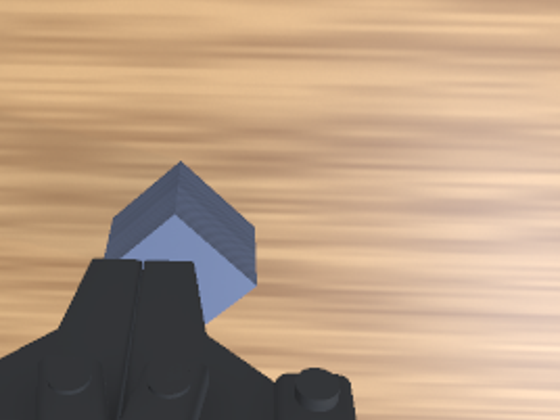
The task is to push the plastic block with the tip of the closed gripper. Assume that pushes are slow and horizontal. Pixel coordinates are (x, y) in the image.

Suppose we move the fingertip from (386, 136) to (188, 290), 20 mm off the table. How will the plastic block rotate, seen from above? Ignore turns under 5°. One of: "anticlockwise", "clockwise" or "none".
clockwise

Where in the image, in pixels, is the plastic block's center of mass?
(181, 250)

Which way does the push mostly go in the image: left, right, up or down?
left
